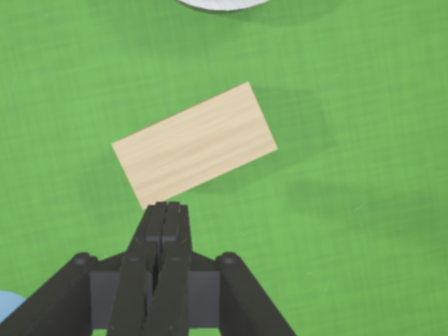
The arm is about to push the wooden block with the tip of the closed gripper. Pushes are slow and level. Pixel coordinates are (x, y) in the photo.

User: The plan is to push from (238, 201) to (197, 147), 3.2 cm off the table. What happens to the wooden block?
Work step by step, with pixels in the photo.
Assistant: In the photo, it goes mostly up.
The center of mass is at (194, 141).
The push's line passes through the center of mass.
Pushing up, through the center of mass, slides it with almost no turn.
Answer: It slides along with almost no turn.
